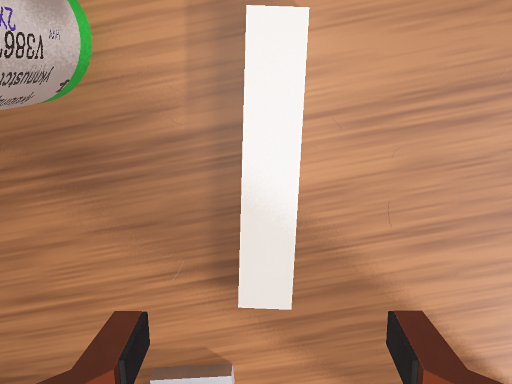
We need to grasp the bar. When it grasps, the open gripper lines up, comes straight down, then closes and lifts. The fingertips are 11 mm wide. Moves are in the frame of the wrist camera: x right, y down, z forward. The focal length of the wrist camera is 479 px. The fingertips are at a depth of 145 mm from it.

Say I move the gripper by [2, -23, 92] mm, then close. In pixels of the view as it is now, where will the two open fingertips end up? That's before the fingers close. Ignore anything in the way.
[195, 228] and [340, 227]

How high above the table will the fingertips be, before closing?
10 mm

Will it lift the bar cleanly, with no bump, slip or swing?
Yes.

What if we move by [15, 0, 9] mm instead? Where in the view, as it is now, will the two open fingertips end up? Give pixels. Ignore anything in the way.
[202, 319] and [426, 319]
